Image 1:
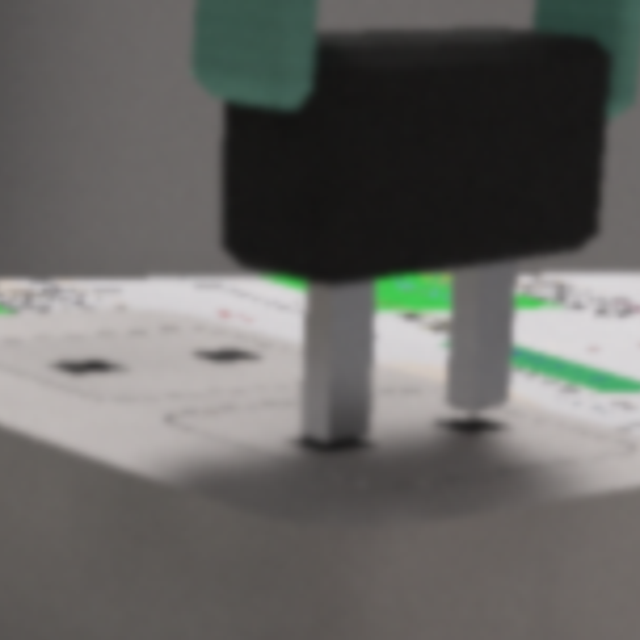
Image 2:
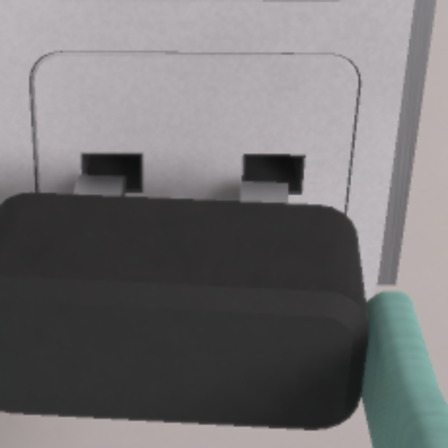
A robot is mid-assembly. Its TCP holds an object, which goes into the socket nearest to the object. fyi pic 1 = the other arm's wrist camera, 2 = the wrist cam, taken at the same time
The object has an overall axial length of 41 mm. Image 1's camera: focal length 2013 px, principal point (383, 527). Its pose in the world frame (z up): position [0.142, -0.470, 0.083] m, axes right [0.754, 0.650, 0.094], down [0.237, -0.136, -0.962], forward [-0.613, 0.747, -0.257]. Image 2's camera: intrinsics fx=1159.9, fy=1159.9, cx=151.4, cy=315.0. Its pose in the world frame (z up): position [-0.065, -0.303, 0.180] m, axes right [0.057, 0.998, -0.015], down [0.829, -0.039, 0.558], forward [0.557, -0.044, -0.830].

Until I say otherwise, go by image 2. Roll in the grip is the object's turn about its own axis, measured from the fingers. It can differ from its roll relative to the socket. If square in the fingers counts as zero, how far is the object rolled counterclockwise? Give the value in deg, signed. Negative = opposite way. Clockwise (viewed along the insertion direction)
0
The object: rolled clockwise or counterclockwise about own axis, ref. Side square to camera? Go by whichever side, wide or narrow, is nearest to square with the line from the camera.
counterclockwise
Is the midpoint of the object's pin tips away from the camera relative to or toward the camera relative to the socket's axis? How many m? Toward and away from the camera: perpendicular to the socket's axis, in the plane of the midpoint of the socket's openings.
away, 0.0015 m
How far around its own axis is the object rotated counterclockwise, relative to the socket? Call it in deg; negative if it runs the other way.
0
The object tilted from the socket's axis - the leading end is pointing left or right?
right
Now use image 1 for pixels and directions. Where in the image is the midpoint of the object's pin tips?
(408, 421)
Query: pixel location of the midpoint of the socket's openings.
(404, 433)
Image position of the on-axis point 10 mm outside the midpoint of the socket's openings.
(413, 343)
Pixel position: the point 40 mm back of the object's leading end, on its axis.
(427, 42)
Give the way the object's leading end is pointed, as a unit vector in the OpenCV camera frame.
[-0.04, 0.95, 0.30]
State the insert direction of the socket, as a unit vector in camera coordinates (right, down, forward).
[-0.09, 0.96, 0.26]
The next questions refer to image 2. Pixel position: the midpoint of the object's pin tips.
(182, 190)
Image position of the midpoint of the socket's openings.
(192, 173)
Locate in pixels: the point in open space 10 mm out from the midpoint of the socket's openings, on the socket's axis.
(193, 209)
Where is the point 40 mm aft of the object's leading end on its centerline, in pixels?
(160, 362)
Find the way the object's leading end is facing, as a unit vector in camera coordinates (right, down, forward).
[0.08, -0.55, 0.83]
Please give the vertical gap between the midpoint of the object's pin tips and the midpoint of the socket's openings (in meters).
0.0018 m
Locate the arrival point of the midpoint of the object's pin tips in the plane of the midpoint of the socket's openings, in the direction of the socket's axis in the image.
(182, 184)
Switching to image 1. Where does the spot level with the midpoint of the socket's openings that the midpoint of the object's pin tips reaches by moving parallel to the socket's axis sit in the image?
(407, 437)
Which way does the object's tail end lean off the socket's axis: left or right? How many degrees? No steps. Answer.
left, 3 degrees
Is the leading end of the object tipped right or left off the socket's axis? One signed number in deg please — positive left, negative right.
-3
